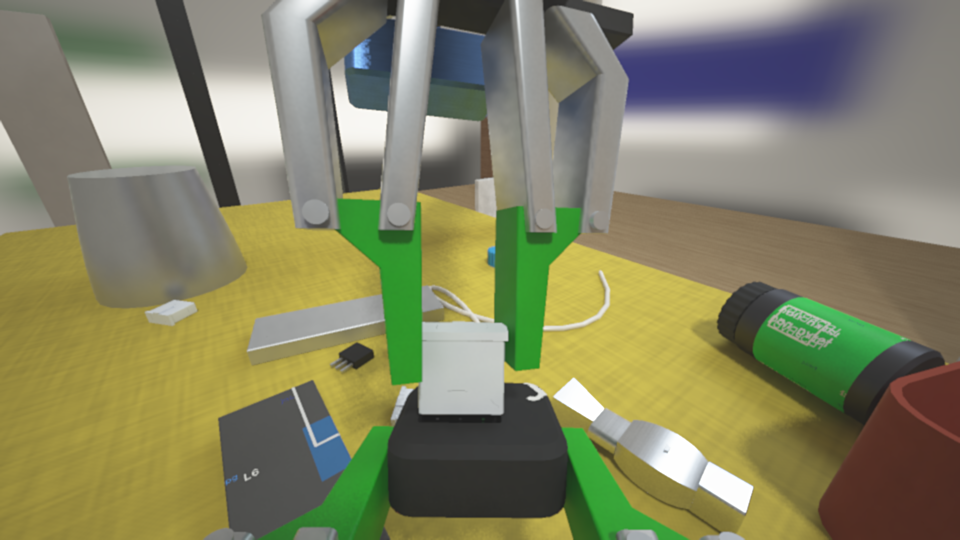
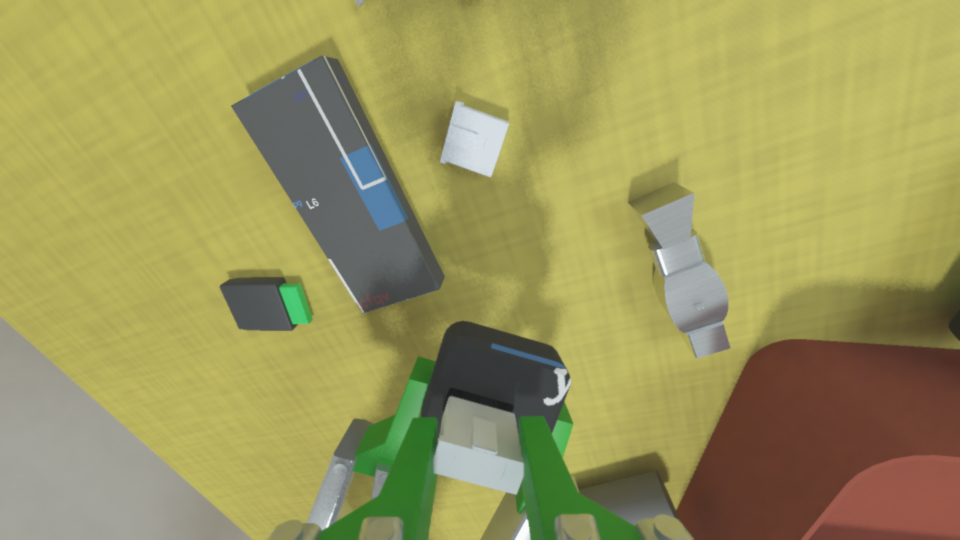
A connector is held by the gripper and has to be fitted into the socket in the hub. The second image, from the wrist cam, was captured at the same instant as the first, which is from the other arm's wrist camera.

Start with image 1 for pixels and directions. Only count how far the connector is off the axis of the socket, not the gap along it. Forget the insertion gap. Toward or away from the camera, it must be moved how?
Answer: Away from the camera
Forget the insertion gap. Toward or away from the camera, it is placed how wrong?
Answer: Too much toward the camera
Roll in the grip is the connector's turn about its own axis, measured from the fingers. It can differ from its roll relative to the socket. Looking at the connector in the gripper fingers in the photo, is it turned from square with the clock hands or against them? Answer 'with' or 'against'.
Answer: with
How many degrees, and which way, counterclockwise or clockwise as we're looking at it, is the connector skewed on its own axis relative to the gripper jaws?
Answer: 17 degrees clockwise
